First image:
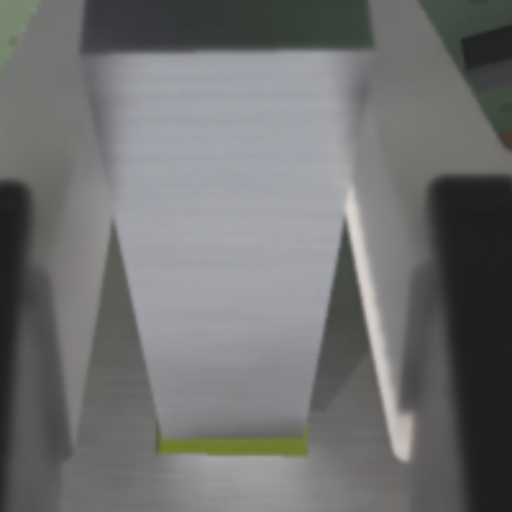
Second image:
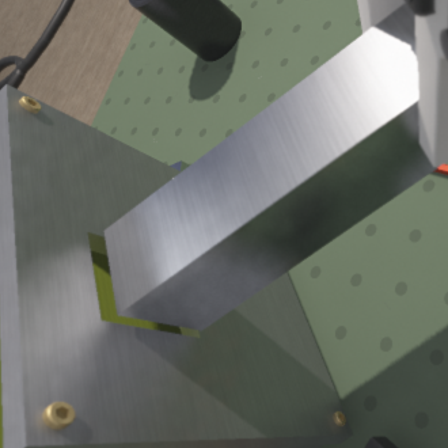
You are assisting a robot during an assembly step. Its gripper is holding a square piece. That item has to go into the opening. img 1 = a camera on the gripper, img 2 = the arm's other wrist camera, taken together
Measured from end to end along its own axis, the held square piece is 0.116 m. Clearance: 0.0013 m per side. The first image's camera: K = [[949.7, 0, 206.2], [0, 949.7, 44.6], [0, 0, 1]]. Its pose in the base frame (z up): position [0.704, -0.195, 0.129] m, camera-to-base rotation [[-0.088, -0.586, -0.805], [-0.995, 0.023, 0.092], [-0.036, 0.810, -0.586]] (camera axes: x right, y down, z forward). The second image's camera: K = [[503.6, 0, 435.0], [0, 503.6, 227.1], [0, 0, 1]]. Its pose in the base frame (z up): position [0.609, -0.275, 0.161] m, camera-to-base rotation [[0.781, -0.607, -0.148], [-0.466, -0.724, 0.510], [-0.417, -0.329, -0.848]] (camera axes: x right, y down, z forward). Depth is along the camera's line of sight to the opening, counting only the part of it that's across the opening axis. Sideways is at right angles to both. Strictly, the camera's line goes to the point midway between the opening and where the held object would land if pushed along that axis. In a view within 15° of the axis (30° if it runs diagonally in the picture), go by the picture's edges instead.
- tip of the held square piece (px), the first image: [231, 368]
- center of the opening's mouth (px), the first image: [232, 377]
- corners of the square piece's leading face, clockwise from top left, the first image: [166, 305], [295, 303], [303, 438], [162, 439]
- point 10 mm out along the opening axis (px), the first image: [228, 360]
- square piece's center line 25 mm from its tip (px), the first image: [230, 317]
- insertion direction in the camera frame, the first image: [0.09, 0.59, 0.81]
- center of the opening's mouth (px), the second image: [145, 286]
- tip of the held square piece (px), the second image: [154, 282]
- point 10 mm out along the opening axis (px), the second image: [171, 264]
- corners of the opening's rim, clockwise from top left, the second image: [87, 231], [179, 261], [200, 338], [101, 320]
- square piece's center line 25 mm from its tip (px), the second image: [225, 231]
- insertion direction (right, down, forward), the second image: [-0.78, 0.61, 0.15]
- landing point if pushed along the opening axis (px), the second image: [149, 287]
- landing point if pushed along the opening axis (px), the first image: [232, 372]
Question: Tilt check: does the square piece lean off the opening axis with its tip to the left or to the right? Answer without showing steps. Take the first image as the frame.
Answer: left
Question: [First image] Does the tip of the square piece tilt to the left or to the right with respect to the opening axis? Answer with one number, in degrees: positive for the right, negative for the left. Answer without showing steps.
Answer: -4
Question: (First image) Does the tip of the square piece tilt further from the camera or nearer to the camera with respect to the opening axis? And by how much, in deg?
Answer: 1° nearer
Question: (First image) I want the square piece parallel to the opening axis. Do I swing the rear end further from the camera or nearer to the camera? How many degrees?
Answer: 1° nearer
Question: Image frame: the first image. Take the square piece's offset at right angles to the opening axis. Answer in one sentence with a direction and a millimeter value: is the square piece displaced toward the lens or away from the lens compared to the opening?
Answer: It is displaced 0.9 mm away from the lens.
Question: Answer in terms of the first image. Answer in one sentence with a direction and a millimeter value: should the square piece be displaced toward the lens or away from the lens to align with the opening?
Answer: It should be displaced 0.9 mm toward the lens.
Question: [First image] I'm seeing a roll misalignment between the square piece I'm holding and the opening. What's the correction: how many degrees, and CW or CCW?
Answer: 2° CW
